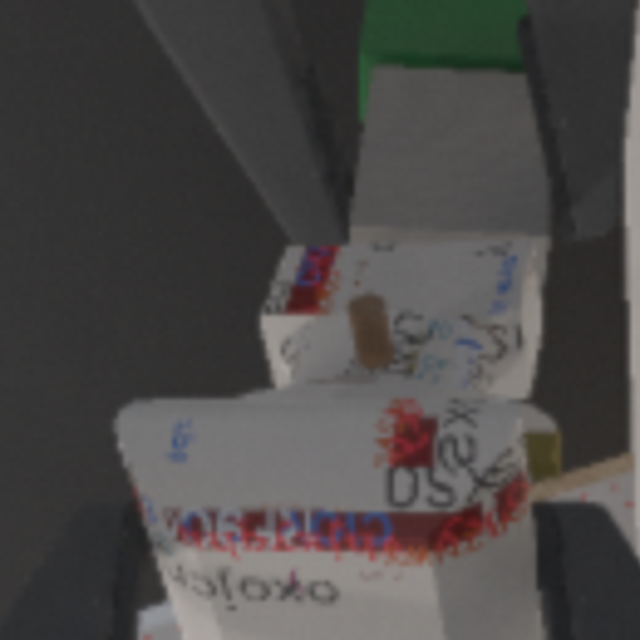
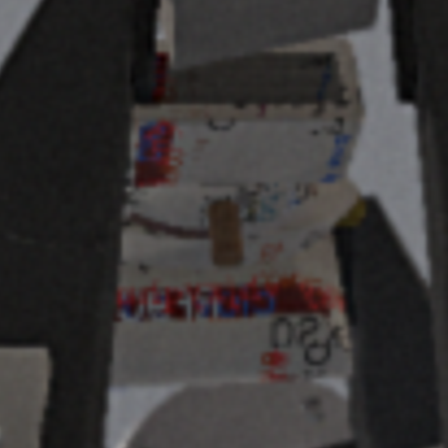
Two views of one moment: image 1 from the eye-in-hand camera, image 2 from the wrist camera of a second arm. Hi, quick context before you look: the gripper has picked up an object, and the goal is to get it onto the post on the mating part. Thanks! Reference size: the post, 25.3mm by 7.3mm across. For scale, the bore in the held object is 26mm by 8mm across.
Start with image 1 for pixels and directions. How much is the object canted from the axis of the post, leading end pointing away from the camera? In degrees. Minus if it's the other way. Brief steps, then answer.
If it were straight, the object would be seen about 38° from end-on
It's seen about 37° from end-on
Its back end leans 38 - 37 = 1° towards the camera, so its leading end points away from the camera
Answer: +1
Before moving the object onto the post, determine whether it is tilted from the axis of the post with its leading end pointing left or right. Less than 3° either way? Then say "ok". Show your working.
Leading end at x=414, y=285
50 mm back along its center line: x=335, y=573
If it were straight, that would be at x=383, y=584
The difference has a component of 49.3 px left
At about 9.74 px/mm, that's 49.3 / 9.74 = 5.1 mm
Its back end leans asin(5.1 / 50) = 6° that way, so its leading end points right
Answer: right
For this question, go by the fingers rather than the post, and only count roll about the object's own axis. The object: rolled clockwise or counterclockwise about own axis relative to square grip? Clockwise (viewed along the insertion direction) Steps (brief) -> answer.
Across its leading end, its midline runs from x=294, y=287 to x=539, y=283
Square in the fingers, that would run from x=292, y=271 to x=539, y=300
So it's rolled about 9° counterclockwise
Answer: counterclockwise
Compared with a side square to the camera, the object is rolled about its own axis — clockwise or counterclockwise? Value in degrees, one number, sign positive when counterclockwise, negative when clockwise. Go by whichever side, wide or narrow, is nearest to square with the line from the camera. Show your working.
Across its leading end, its midline runs from x=294, y=287 to x=539, y=283
Square to the camera, that would run from x=294, y=252 to x=535, y=318
So it's rolled about 20° counterclockwise
Answer: +20
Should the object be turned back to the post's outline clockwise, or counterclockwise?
clockwise
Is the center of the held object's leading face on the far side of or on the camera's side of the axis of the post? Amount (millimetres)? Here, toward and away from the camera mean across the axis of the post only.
camera's side, 1.1 mm
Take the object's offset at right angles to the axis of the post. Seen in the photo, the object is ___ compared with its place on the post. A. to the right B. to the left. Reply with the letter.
B
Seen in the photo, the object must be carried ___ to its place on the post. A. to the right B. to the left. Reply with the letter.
A
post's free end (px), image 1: x=447, y=254
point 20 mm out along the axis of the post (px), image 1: x=438, y=354
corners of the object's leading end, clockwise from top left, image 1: x=285, y=245, x=534, y=238, x=543, y=325, x=303, y=328
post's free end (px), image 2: x=268, y=24
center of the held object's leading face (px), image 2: x=239, y=77
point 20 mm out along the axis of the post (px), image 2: x=261, y=113
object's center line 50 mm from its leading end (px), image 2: x=198, y=275
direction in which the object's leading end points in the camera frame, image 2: [0.14, -0.68, -0.72]
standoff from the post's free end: 8.5 mm
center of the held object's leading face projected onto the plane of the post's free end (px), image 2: x=241, y=38
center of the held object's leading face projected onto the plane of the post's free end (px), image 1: x=418, y=244
